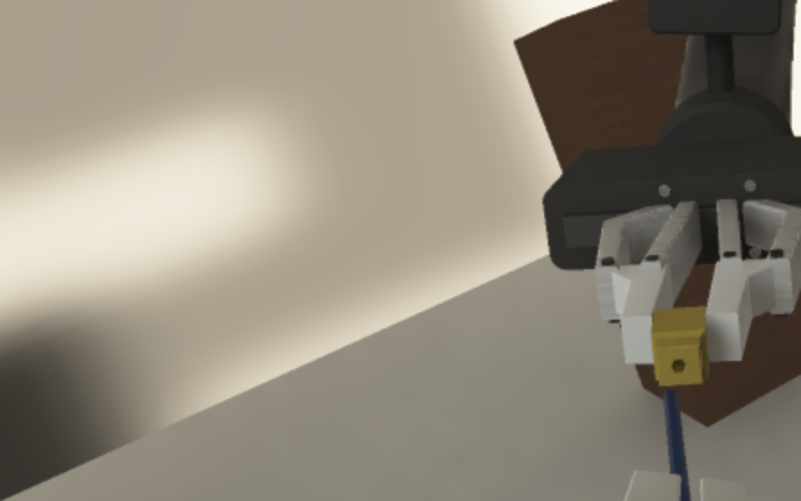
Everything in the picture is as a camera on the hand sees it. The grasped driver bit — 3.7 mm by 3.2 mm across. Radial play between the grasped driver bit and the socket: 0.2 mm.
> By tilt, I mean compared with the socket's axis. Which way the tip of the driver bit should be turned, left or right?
It should be turned to the right.
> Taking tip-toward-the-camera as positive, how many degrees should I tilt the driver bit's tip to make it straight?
-2 degrees
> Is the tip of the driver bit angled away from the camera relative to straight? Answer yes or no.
no
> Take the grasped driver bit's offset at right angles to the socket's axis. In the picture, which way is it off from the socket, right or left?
left
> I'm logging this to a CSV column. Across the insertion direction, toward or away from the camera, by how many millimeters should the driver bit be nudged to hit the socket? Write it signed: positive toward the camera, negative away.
-2.9
